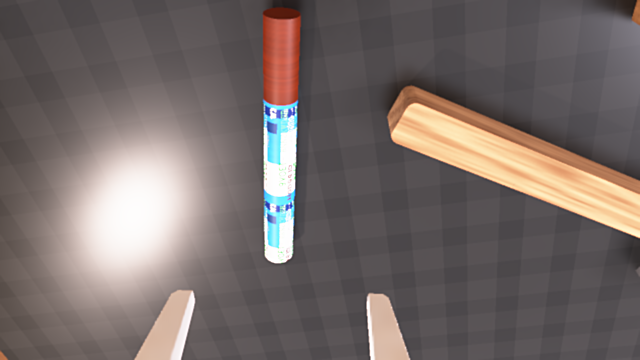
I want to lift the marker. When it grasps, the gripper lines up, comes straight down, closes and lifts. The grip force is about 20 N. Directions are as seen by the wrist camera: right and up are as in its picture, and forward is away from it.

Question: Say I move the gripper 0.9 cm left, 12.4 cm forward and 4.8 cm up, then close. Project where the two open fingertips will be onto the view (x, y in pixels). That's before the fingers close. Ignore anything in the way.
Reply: [235, 148] and [327, 149]

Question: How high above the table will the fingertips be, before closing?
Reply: 0.5 cm

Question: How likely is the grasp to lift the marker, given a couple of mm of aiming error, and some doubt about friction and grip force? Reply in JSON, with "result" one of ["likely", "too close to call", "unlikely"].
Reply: {"result": "likely"}

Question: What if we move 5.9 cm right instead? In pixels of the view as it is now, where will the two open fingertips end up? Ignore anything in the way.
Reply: [411, 296] and [584, 299]

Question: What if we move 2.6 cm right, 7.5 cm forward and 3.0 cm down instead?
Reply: [299, 328] and [412, 330]

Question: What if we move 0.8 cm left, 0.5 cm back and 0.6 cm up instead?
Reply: [159, 275] and [339, 279]

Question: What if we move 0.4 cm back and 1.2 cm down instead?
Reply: [189, 346] and [369, 350]
